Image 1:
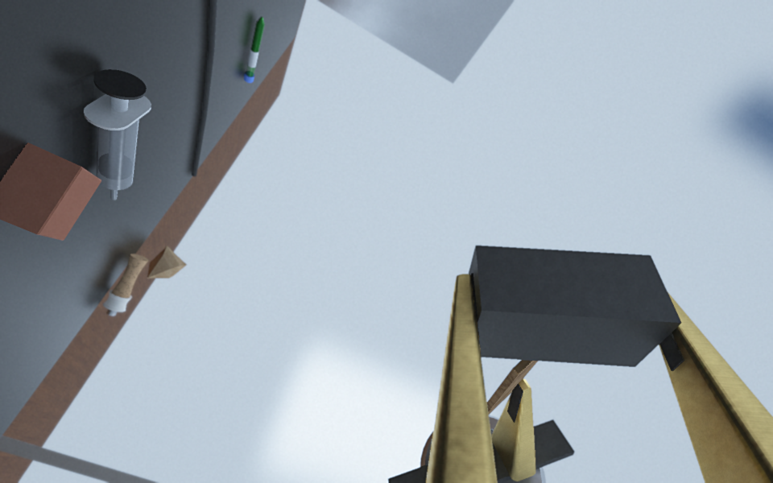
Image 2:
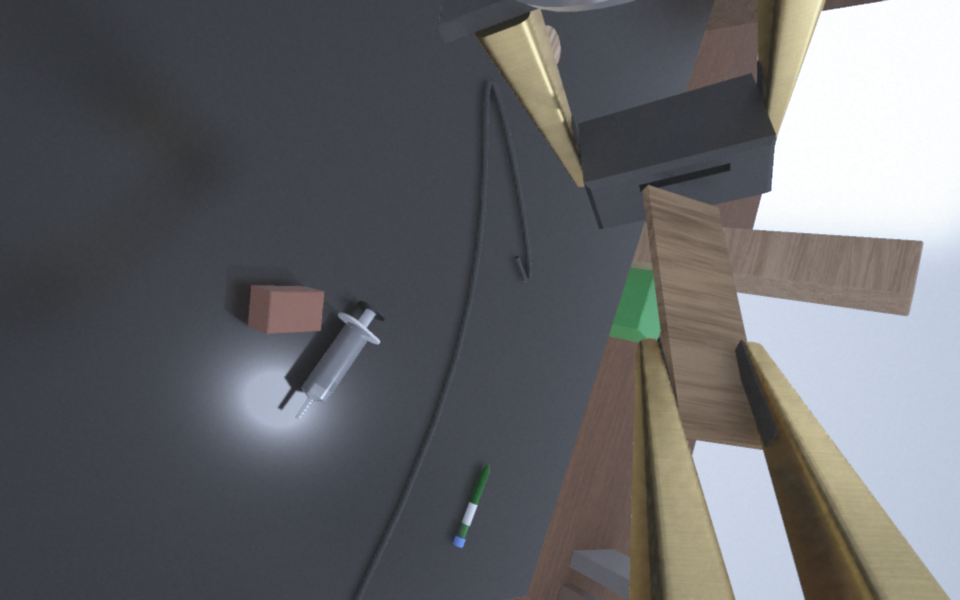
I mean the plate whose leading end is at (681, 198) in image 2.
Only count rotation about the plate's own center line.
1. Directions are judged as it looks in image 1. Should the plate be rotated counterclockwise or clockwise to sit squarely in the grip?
Clockwise

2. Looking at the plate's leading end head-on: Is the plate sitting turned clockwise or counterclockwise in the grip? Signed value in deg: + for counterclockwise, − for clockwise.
22
